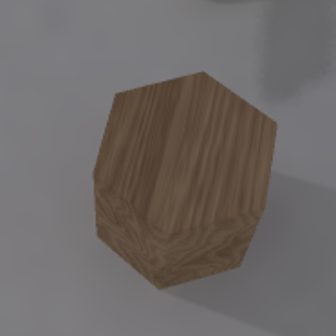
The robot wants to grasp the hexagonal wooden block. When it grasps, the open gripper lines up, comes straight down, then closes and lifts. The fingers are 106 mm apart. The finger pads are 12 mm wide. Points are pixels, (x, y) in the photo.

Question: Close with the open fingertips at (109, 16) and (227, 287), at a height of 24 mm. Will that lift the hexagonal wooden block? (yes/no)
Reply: yes
